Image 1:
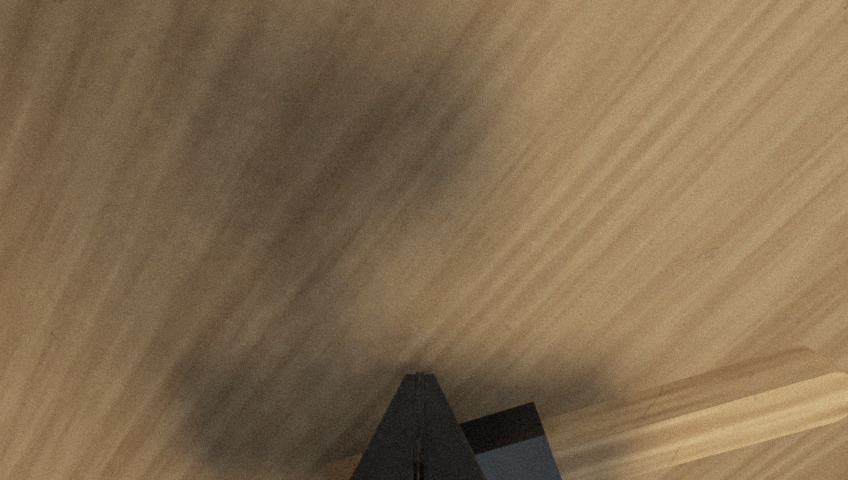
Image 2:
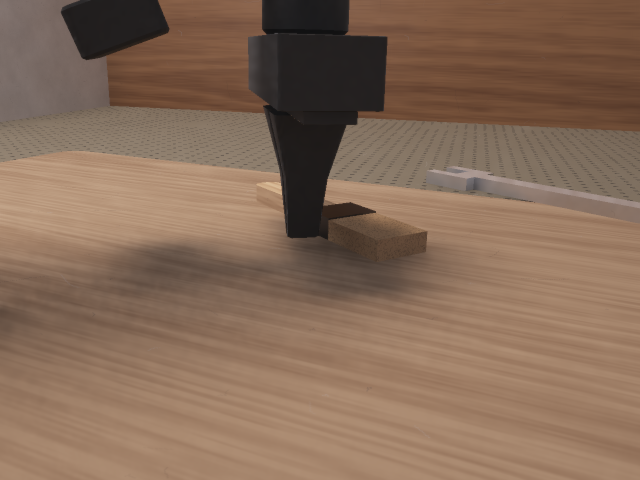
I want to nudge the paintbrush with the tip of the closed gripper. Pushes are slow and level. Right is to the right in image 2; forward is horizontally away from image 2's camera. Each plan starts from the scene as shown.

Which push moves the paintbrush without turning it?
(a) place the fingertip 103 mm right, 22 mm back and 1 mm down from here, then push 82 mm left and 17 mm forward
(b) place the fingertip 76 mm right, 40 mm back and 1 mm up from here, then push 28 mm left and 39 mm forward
(b)

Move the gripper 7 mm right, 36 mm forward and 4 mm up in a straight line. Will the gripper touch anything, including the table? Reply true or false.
true

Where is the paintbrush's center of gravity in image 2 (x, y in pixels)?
(331, 217)

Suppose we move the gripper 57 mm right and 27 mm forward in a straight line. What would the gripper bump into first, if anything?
The paintbrush

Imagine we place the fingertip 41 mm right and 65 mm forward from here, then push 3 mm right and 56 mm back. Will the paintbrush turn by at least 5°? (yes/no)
yes

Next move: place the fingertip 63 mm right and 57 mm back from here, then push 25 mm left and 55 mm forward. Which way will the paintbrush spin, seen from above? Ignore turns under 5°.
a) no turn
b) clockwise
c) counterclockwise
a

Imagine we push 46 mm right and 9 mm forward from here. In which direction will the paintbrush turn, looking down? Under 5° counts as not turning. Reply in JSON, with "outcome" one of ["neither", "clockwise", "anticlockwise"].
{"outcome": "anticlockwise"}

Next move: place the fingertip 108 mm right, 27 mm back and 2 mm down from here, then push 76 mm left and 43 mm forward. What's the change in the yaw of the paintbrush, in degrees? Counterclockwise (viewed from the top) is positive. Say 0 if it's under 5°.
-9
